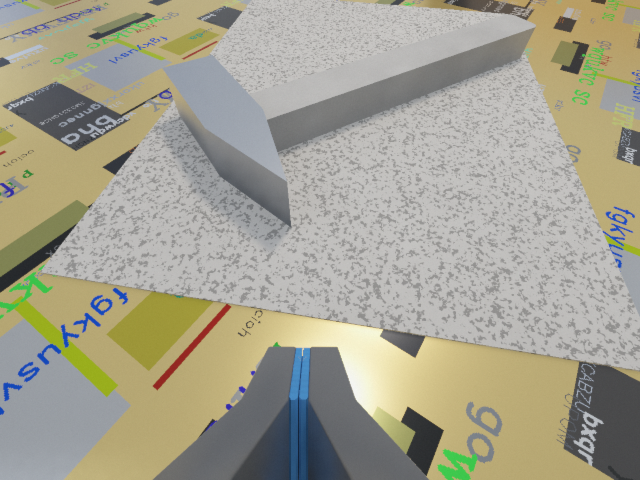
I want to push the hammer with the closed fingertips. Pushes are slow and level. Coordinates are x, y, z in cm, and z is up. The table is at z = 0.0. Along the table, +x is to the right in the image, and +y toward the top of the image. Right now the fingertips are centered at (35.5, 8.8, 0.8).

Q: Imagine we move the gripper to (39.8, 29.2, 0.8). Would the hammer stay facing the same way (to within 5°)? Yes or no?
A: No

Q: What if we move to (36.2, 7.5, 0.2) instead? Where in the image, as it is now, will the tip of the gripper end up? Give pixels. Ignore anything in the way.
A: (328, 433)

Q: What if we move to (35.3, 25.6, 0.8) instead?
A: (308, 87)

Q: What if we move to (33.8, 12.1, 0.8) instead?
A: (260, 283)
